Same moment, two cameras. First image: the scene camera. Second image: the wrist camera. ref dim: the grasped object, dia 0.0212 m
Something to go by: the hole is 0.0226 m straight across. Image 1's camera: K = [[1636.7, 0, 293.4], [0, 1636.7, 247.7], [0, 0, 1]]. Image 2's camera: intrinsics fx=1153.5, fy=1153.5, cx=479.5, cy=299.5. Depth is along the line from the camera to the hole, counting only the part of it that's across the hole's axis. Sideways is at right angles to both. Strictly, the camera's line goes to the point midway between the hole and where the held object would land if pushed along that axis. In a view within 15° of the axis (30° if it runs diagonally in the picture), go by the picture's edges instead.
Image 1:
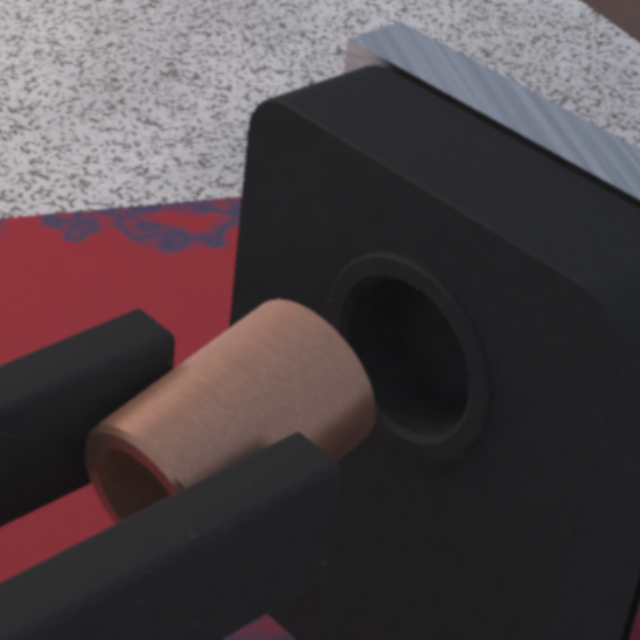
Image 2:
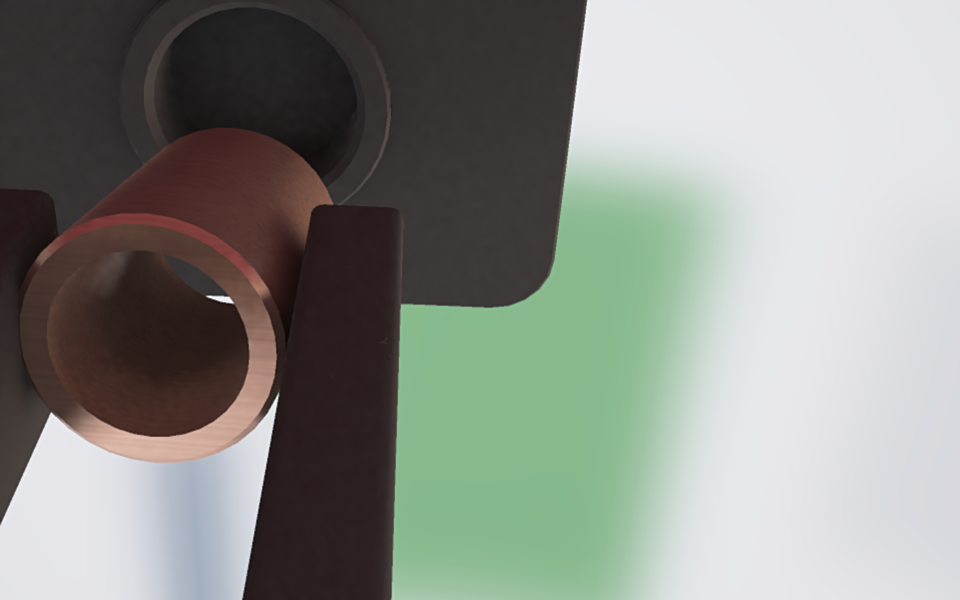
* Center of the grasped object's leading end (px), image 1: [312, 372]
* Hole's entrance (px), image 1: [402, 360]
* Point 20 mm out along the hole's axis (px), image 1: [292, 414]
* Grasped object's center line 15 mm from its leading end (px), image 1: [228, 437]
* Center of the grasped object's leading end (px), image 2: [234, 231]
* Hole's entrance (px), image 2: [255, 109]
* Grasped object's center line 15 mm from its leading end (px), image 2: [195, 282]
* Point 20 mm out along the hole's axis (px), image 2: [230, 189]
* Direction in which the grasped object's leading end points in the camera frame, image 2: [0.03, -0.36, 0.93]
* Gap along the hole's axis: 18 mm
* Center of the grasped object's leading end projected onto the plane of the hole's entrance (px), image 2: [255, 157]
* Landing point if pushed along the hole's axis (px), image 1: [408, 325]
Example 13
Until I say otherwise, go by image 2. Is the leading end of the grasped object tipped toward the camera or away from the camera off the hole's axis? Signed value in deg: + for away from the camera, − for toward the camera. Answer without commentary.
+9
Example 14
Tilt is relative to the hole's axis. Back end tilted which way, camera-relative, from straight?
Toward the camera.
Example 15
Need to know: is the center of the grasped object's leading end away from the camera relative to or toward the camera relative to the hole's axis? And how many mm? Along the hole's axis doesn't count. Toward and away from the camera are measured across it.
Away, 6 mm
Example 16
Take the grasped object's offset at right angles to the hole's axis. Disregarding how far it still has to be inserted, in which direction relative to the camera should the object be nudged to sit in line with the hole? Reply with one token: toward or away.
toward
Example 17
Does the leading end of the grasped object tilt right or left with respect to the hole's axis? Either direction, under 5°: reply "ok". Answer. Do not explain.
Right
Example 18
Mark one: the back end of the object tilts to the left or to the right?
left
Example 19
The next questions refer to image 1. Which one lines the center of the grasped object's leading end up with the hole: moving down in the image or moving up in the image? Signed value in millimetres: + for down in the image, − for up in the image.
+4
